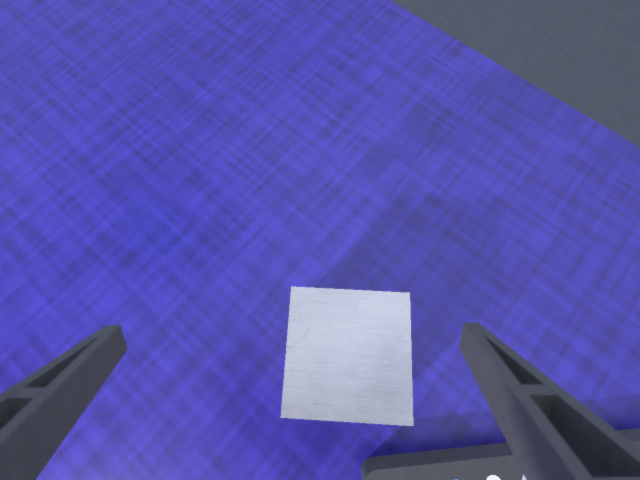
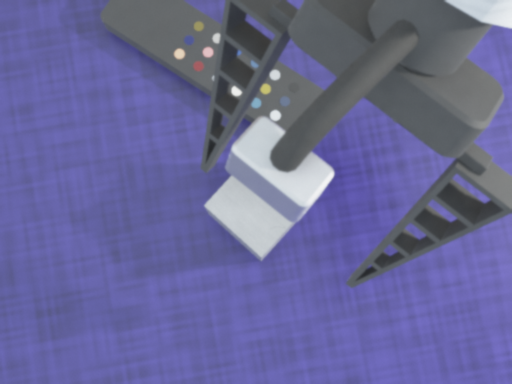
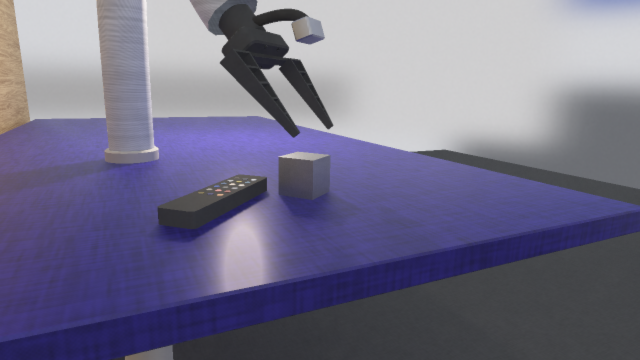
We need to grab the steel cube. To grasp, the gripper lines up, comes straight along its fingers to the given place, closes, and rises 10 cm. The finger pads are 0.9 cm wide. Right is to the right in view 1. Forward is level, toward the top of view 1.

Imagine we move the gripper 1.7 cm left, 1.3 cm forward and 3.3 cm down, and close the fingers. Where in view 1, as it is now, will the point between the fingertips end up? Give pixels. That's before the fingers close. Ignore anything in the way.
(260, 306)

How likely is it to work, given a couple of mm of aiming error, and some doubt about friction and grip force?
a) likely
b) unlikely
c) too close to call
b
